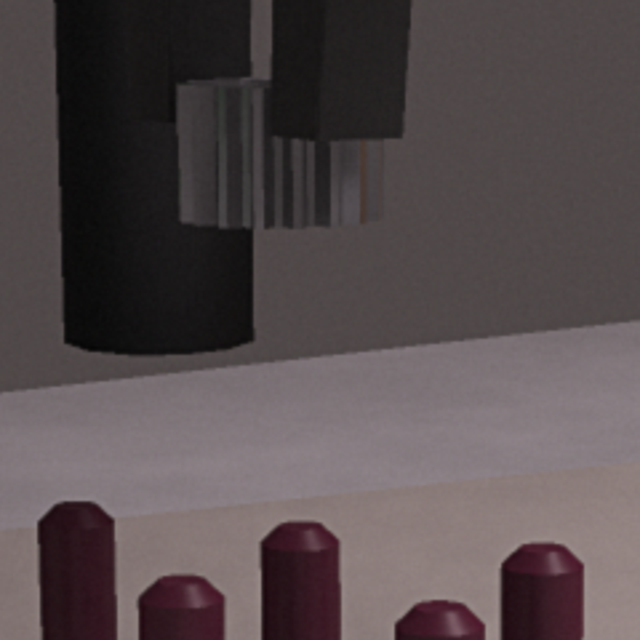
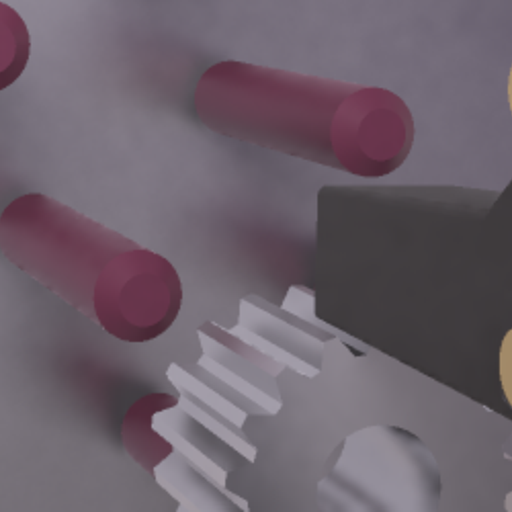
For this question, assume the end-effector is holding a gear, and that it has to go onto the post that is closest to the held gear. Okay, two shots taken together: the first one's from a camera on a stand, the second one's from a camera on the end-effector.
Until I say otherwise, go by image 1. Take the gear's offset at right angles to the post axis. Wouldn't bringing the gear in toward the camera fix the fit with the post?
Yes
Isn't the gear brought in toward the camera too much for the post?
No
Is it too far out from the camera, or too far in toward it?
Too far out from the camera, 3 mm.
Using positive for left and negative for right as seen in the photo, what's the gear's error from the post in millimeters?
+2 mm
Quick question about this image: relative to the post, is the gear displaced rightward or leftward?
It's displaced leftward.
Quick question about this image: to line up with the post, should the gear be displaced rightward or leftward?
It should be displaced rightward.
